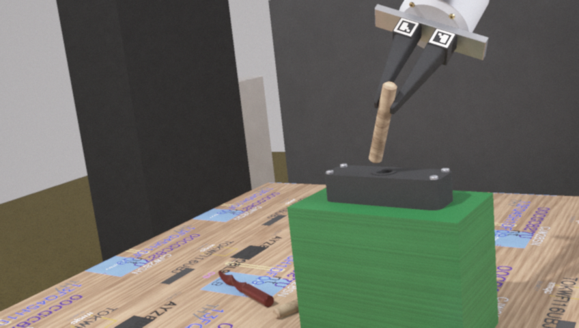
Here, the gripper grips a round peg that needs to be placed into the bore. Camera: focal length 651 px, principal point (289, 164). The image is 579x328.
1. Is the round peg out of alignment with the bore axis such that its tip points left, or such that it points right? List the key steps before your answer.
Tip at (375, 160)
50 mm back along its center line: (385, 109)
If it were straight, that would be at (370, 100)
The difference has a component of 14.2 px right
At about 1.27 px/mm, that's 14.2 / 1.27 = 11.2 mm
Its upper end leans asin(11.2 / 50) = 13° that way, so its tip points left
Answer: left
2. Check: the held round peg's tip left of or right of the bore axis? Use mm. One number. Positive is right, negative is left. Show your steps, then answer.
Tip at (375, 160), bore at (384, 171)
Gap along the axis ≈ 10.1 mm
Pushed straight in, it lands at (376, 172)
Its miss has a component of 8.1 px left
Scale that way ≈ 1.22 px/mm
Offset = 8.1 / 1.22 = 6.6 mm
Answer: -6.6
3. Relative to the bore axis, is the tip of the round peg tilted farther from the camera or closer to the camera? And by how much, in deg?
farther, 23°
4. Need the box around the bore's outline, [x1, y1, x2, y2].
[376, 169, 391, 173]
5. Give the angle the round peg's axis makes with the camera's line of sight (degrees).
55°
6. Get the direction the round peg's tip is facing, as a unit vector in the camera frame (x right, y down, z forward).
[-0.08, 0.80, 0.60]
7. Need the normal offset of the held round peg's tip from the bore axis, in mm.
6.9 mm
